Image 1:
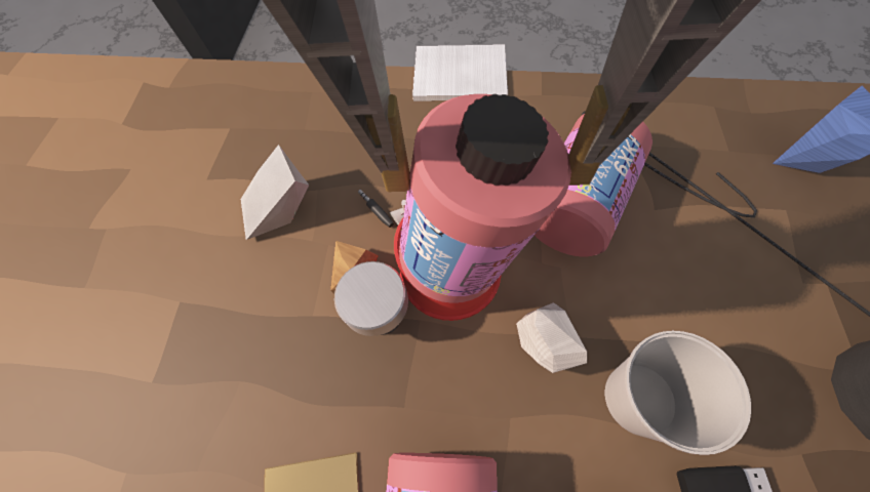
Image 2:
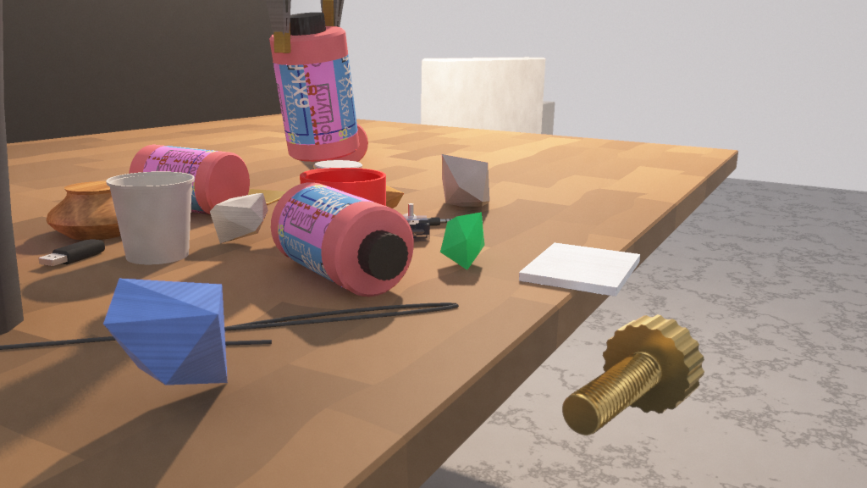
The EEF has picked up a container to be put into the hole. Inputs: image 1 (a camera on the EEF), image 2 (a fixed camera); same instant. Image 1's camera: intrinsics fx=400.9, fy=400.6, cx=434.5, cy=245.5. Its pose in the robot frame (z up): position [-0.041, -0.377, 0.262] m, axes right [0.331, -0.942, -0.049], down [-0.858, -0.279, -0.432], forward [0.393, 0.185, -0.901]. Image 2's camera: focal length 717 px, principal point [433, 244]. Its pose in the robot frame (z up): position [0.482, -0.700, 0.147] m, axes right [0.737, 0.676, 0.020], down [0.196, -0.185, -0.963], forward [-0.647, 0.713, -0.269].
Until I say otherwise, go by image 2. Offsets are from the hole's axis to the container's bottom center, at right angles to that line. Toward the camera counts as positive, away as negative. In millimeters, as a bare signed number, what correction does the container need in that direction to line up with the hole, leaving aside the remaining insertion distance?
7.8

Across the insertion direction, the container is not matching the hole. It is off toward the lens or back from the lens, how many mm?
Back from the lens, 7.8 mm.

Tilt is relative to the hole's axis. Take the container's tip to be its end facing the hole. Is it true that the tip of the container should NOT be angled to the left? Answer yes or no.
no

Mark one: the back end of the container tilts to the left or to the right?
left

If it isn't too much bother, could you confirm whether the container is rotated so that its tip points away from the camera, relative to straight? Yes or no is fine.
Yes
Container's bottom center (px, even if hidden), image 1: [450, 254]
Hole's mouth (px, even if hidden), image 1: [449, 241]
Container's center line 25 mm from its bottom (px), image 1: [459, 234]
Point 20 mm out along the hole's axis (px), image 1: [448, 225]
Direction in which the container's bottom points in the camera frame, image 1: [-0.14, 0.41, 0.90]
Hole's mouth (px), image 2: [343, 174]
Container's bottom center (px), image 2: [324, 151]
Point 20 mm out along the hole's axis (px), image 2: [342, 149]
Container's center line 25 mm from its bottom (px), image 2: [319, 119]
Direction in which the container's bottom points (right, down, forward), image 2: [0.08, 0.90, 0.42]
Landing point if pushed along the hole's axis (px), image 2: [324, 173]
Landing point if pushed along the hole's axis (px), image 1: [450, 266]
